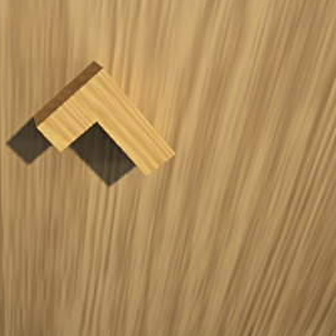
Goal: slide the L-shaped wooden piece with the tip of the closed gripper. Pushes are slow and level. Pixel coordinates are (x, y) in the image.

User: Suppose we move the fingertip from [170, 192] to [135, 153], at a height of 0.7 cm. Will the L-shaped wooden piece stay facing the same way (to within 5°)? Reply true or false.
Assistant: true
